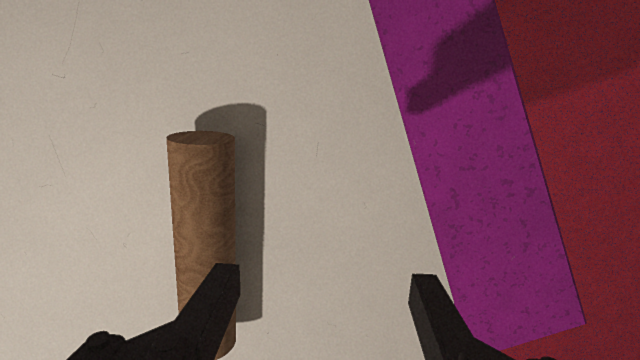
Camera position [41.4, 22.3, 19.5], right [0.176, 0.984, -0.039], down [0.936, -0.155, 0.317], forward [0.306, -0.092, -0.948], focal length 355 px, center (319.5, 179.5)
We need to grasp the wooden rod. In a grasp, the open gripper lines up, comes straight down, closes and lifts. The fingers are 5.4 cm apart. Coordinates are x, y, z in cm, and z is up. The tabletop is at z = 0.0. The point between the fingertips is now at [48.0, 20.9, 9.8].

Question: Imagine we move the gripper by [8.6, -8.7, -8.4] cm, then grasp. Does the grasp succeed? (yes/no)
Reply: yes

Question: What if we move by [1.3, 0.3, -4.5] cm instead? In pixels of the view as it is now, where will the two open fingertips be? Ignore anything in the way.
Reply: [279, 243] and [399, 249]

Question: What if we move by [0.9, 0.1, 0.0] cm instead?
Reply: [249, 303] and [414, 312]
